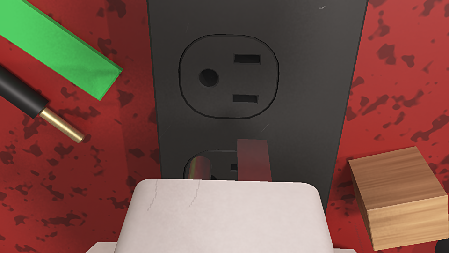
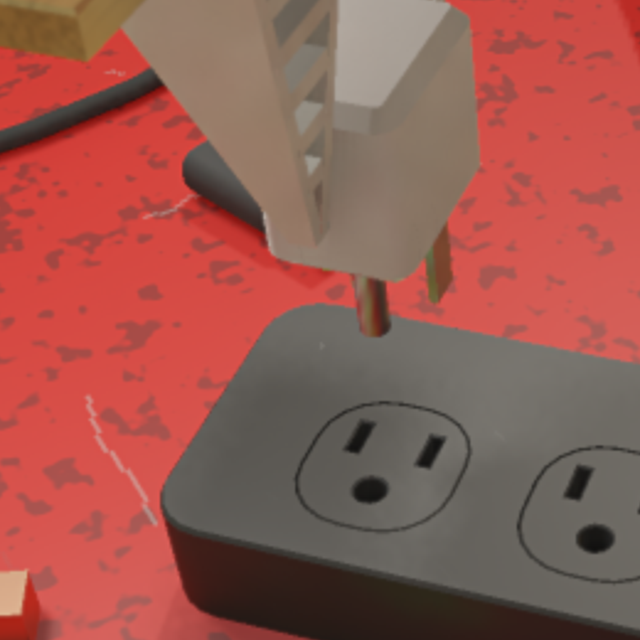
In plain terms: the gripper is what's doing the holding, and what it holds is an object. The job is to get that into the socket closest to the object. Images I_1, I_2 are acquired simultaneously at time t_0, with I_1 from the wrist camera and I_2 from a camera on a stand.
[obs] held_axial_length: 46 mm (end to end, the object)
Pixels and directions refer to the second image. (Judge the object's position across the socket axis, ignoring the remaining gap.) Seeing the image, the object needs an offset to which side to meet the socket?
The left
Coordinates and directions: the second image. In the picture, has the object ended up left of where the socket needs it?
No
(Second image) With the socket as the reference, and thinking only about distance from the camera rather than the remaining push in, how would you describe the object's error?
Closer to the camera than the target
